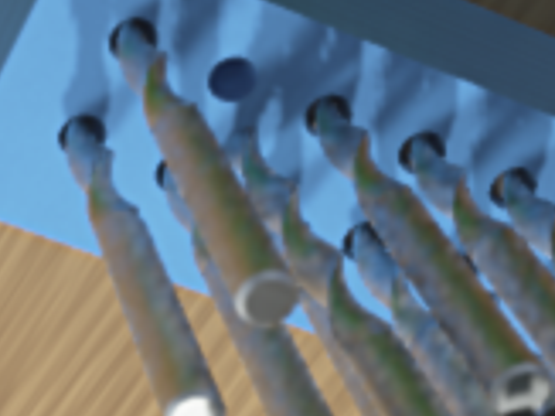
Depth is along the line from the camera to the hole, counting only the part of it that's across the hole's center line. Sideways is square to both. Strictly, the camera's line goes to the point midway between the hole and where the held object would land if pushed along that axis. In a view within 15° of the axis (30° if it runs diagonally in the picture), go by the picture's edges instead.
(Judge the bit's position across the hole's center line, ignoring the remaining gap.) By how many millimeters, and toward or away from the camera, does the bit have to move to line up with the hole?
6.2 mm toward the camera.
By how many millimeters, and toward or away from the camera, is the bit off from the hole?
6.2 mm away from the camera.
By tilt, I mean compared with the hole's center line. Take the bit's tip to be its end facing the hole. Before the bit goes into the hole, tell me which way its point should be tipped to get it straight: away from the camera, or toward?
Away
